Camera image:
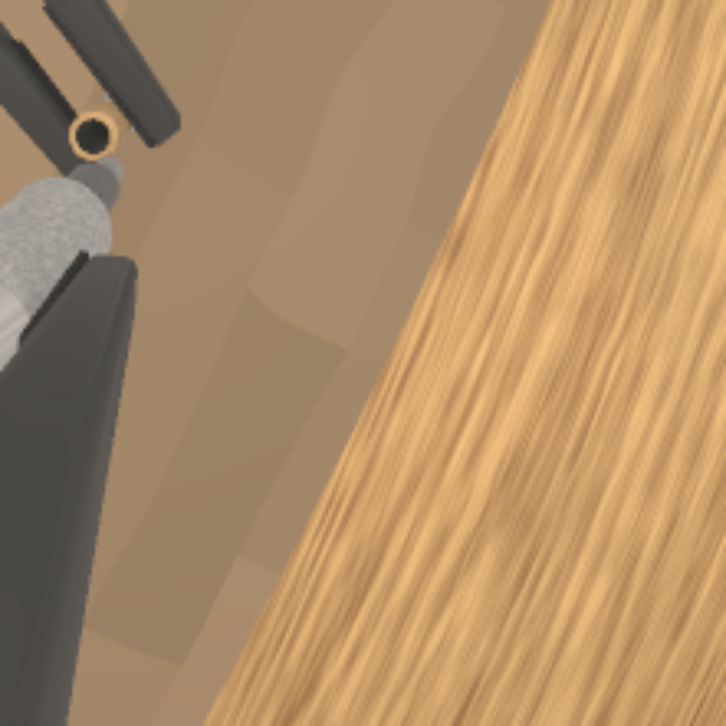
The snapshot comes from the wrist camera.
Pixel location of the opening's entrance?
x=93, y=136
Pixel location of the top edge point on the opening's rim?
x=92, y=119
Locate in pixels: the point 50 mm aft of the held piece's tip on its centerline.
x=41, y=250
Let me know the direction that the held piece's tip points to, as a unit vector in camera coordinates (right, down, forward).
[0.08, -0.25, 0.97]
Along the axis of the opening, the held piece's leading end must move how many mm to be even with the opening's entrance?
Hard to tell from nearly end-on: about 0 to 7 mm. A side view would help.
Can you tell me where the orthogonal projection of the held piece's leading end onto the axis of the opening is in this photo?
x=91, y=138
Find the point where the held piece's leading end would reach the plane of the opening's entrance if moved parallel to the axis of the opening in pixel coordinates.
x=110, y=168
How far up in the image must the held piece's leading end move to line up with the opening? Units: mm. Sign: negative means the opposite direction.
5.5
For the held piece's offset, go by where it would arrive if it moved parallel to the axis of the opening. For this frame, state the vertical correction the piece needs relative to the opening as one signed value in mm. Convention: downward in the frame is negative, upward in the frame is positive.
+5.5 mm
